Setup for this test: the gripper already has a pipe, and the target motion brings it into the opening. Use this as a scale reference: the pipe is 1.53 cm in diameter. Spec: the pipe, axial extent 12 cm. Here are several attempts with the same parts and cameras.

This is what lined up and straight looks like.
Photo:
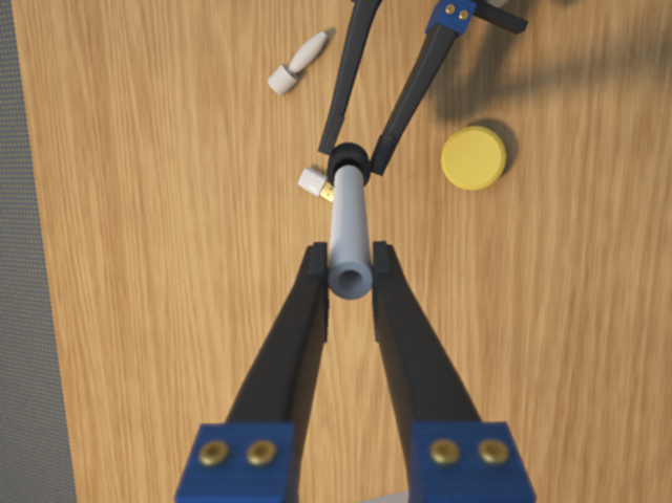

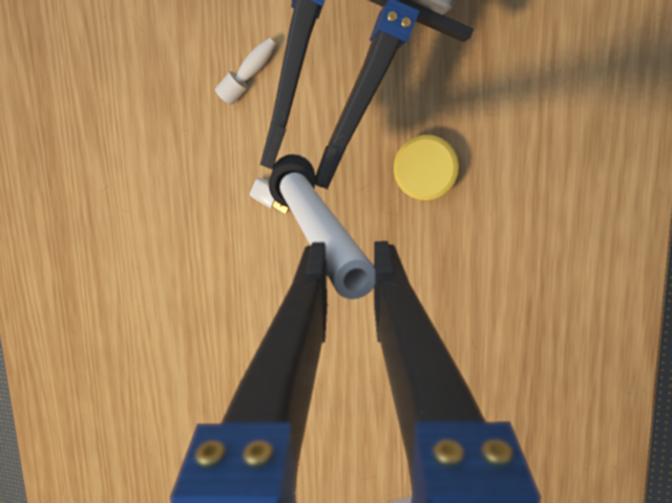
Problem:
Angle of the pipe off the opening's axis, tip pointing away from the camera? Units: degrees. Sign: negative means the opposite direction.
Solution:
4
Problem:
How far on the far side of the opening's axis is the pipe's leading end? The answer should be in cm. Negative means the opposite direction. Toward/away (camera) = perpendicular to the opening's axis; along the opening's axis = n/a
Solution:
-0.06
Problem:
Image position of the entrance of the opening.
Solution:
(291, 186)
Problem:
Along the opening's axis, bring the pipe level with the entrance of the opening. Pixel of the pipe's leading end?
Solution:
(294, 185)
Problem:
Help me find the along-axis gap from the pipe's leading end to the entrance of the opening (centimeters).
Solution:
0.18

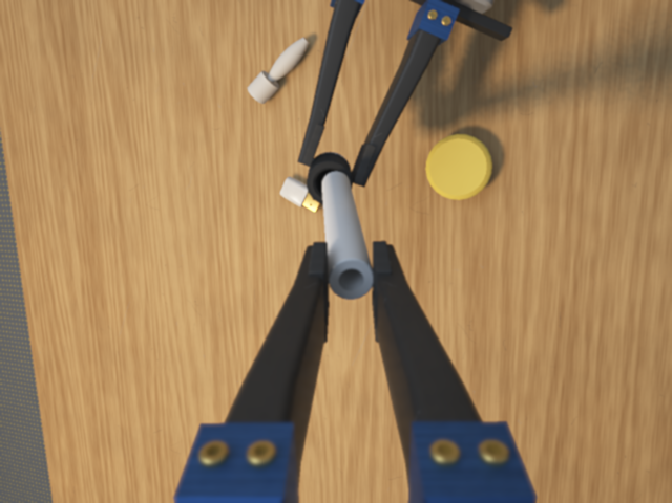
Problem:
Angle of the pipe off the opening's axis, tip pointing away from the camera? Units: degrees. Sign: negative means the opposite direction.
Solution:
1
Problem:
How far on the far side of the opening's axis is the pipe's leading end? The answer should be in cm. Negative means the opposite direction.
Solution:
0.05
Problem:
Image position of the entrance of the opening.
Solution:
(329, 183)
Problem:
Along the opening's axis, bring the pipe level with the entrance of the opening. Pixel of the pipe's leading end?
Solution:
(336, 184)
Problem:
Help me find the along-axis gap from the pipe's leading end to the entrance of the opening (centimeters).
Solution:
0.05

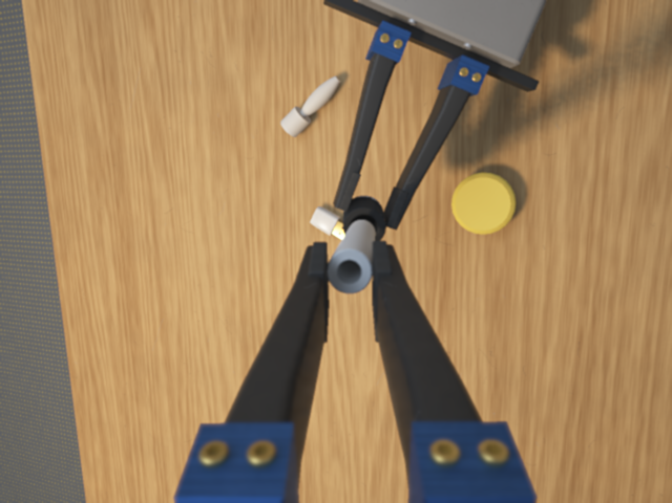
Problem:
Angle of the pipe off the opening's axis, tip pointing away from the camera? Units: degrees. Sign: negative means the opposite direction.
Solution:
16
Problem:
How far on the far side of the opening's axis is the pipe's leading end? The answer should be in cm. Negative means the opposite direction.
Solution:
-0.18
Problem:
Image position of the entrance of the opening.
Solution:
(364, 228)
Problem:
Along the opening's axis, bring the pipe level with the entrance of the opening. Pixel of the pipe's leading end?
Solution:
(361, 225)
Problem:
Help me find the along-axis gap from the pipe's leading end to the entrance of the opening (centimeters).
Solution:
1.26

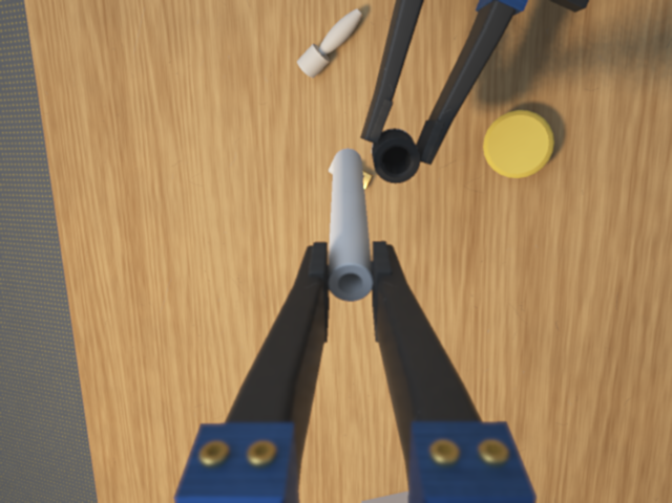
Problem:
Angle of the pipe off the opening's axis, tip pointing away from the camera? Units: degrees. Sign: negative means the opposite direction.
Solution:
-3
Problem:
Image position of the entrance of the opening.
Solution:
(396, 161)
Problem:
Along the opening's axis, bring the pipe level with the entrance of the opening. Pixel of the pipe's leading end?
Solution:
(347, 161)
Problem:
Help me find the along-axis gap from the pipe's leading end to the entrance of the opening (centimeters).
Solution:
0.06

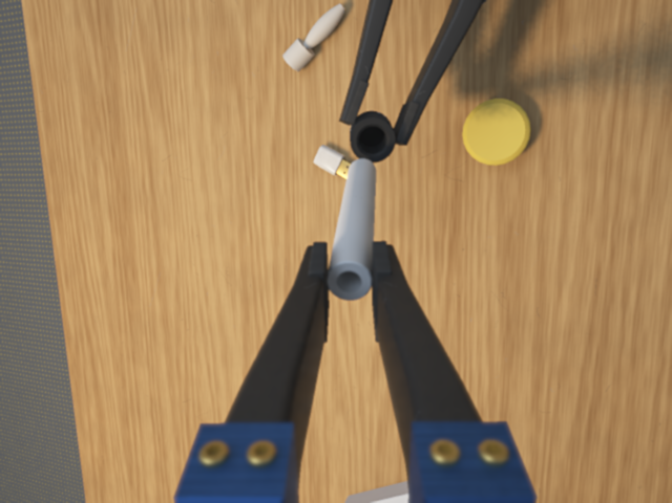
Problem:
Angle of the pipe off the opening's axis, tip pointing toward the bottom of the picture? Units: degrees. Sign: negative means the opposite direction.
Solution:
-2
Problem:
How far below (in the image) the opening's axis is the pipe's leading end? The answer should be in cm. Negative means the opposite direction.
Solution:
1.46
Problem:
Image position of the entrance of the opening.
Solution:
(372, 140)
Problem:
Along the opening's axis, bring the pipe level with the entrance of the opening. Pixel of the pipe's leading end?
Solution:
(361, 166)
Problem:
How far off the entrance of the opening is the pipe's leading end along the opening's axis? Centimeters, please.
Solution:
Hard to tell when looking along the axis: probably 0.60 to 3.60 cm. A look from the side would help.
